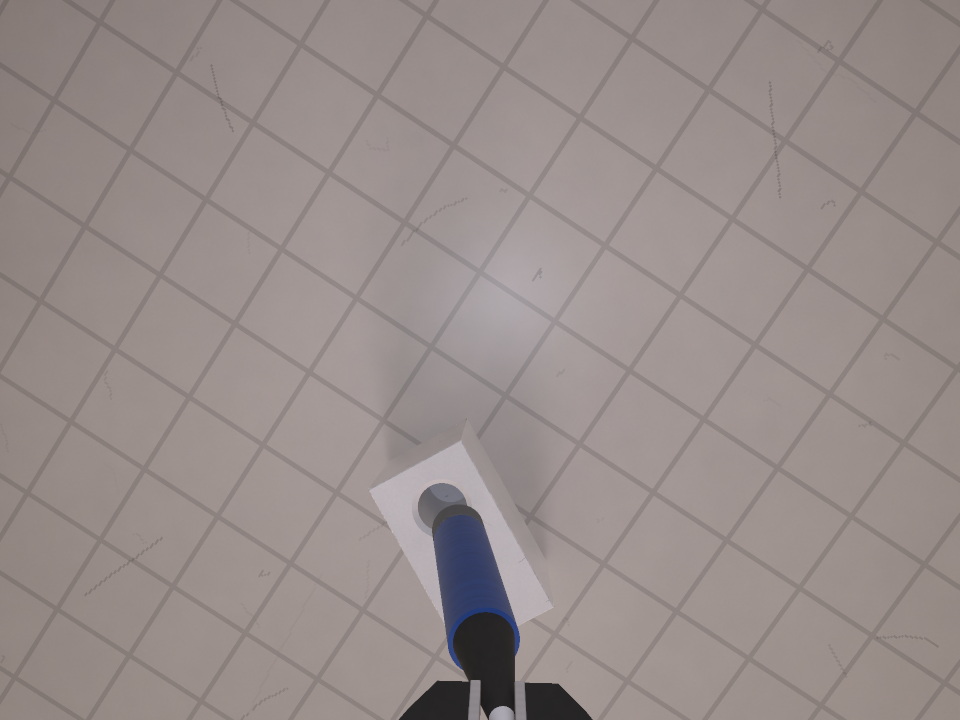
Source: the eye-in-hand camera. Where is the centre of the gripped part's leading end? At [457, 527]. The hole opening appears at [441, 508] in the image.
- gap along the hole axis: 19.5 mm
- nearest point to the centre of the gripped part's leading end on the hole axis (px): [436, 528]
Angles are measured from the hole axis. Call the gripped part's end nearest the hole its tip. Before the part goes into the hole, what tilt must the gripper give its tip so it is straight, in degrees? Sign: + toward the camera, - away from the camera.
-1.8°
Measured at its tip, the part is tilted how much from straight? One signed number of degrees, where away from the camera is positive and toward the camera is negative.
-1.8°
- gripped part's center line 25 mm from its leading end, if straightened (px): [451, 558]
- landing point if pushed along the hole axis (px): [461, 508]
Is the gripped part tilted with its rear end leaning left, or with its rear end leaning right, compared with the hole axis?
right
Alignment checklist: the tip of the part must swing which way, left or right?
right
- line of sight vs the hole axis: 16.2°
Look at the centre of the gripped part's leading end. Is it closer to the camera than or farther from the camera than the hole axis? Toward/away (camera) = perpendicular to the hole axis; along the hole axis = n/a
closer
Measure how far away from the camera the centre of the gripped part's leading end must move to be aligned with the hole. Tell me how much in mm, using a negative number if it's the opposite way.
+1.5
